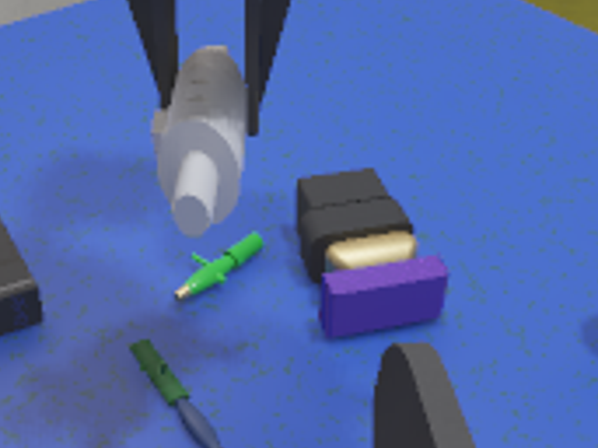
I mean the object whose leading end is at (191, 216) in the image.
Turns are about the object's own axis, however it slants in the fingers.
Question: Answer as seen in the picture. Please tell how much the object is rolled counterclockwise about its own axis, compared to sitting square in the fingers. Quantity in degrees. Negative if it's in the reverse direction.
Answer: 6

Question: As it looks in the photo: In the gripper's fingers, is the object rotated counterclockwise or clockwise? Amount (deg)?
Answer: counterclockwise, 6 deg

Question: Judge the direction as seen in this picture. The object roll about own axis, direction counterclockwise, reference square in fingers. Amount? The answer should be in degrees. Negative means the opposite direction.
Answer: 6
